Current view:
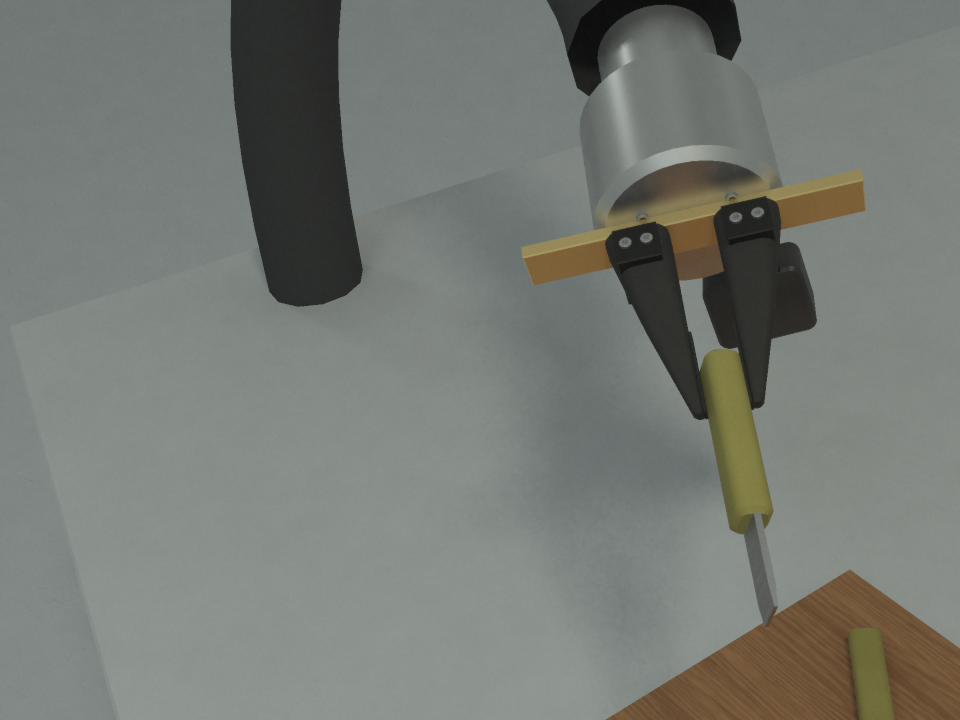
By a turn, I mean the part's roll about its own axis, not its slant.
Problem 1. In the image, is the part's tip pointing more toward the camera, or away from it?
toward
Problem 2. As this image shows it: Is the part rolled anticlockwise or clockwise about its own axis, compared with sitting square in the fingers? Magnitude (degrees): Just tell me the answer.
20 degrees clockwise
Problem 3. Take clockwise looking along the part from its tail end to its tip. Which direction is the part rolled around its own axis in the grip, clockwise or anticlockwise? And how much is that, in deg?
20 degrees anticlockwise
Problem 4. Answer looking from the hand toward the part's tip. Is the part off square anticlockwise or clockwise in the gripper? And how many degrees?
20 degrees anticlockwise
